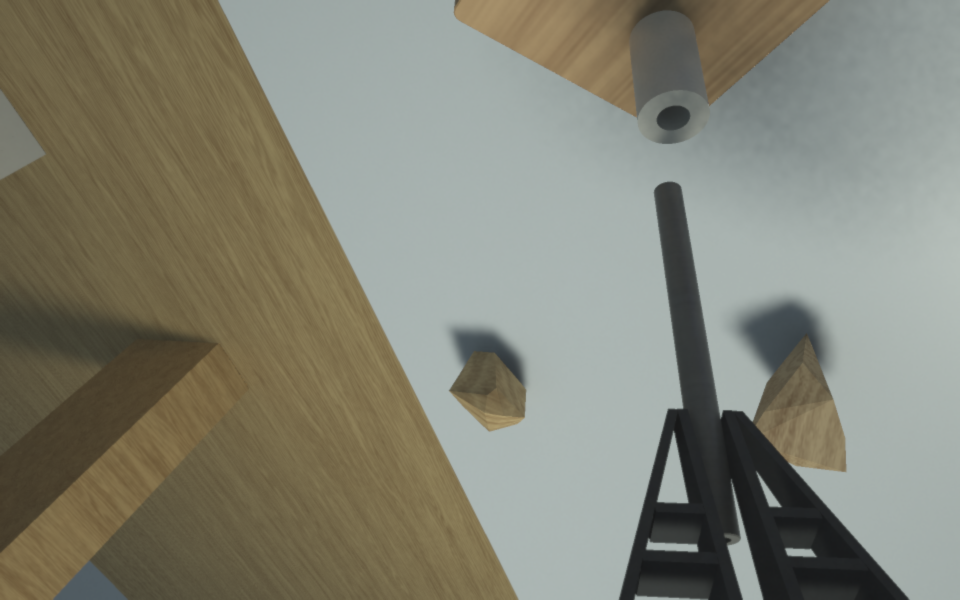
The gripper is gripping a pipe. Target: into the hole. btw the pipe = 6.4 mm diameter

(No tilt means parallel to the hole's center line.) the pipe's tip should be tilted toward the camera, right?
yes
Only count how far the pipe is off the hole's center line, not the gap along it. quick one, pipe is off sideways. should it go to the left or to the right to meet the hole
to the right
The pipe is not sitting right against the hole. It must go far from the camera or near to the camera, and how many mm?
Near to the camera, by 12.7 mm.
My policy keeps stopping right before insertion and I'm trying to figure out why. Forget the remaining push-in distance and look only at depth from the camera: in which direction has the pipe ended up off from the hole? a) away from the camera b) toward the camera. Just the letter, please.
a
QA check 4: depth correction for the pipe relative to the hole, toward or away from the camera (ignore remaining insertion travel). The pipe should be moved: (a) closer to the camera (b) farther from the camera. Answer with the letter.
a
